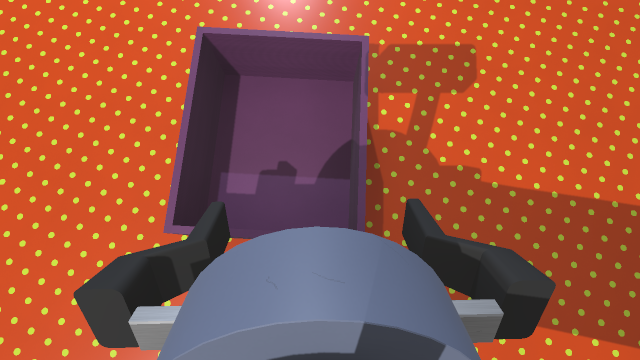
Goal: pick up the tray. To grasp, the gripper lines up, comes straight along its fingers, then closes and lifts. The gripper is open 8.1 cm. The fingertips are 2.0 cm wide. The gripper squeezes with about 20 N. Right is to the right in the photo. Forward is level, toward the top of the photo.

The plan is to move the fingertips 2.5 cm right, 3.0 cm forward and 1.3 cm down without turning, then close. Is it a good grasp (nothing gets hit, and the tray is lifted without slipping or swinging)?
Yes
